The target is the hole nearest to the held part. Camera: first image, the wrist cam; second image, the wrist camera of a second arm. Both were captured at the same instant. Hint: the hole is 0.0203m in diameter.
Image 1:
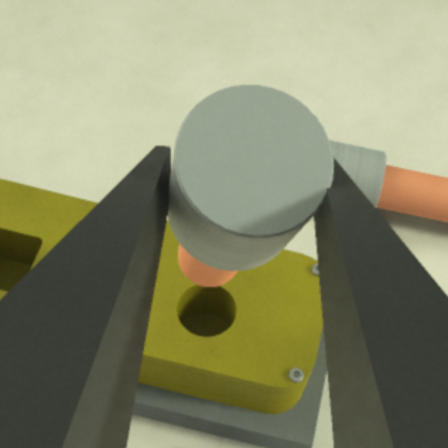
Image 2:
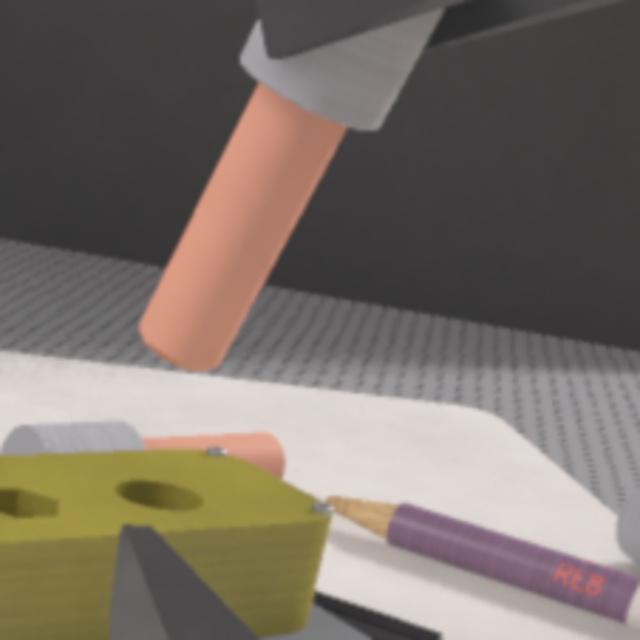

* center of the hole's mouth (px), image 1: (206, 309)
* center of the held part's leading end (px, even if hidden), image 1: (209, 256)
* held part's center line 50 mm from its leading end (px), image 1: (228, 215)
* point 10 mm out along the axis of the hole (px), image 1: (208, 296)
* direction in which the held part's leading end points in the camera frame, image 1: [-0.19, 0.22, 0.96]
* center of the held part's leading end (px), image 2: (176, 350)
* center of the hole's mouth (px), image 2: (158, 495)
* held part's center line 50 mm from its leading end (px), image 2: (289, 131)
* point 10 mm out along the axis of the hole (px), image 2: (166, 452)
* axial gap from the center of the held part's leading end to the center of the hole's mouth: 32.2 mm
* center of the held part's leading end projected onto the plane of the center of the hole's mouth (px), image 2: (150, 492)
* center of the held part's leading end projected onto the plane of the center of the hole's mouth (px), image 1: (205, 304)

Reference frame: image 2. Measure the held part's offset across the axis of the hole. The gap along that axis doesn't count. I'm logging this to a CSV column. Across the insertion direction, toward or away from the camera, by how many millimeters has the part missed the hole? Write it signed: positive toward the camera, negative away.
-0.8

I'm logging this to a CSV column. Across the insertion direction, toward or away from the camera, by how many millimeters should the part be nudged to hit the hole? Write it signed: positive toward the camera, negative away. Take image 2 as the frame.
0.8

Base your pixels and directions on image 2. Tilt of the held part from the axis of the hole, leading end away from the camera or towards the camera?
away

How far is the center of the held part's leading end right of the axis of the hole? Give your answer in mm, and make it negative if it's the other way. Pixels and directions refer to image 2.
-2.0

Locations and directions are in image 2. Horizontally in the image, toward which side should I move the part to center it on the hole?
The right.

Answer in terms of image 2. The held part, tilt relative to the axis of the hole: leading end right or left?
left

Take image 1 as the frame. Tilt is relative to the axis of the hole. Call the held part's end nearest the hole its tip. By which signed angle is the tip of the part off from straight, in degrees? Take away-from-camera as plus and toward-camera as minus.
+18°

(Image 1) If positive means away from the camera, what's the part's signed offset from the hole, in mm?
+2.0 mm

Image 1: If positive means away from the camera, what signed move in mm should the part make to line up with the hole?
-2.0 mm
